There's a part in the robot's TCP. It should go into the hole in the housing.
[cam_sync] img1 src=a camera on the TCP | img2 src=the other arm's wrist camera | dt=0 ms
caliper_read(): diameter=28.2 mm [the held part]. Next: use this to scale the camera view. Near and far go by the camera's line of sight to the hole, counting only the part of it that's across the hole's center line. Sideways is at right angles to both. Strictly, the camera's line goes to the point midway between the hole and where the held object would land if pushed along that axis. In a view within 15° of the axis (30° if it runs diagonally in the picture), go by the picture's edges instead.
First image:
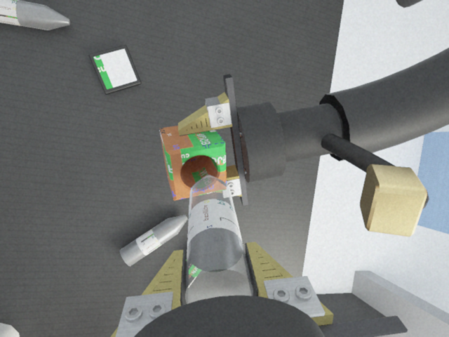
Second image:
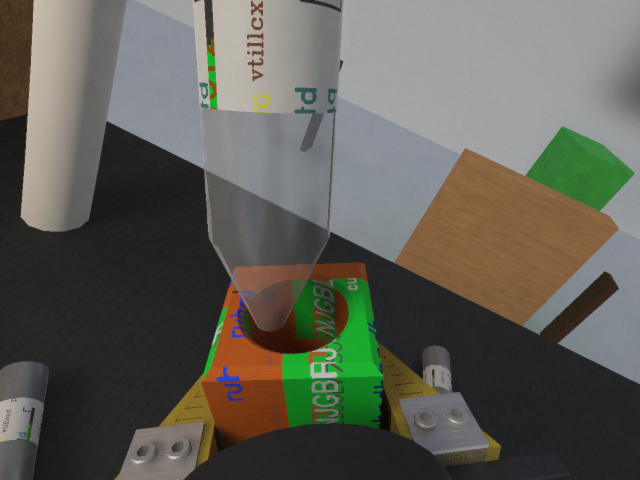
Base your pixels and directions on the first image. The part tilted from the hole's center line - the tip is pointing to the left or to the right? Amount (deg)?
Right, 10°

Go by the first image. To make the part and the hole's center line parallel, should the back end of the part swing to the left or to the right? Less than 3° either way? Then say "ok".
Right
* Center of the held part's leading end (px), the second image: (270, 323)
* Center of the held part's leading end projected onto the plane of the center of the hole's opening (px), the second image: (270, 325)
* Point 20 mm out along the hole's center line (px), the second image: (289, 248)
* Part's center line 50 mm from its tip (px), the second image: (269, 125)
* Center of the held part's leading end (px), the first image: (208, 179)

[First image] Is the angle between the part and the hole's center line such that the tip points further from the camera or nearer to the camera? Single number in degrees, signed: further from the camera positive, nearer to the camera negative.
8
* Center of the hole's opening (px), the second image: (296, 308)
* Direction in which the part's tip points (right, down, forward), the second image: [-0.04, 0.93, 0.37]
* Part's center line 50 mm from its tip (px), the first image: (212, 216)
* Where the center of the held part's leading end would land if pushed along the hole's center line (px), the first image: (208, 178)
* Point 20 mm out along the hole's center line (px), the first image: (206, 186)
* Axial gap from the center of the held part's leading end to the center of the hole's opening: 0.9 mm
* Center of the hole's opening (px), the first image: (199, 173)

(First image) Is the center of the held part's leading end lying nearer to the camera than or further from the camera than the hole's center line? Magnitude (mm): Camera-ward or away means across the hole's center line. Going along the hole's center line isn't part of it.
Further, 8.0 mm
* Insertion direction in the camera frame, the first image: [-0.30, -0.46, 0.84]
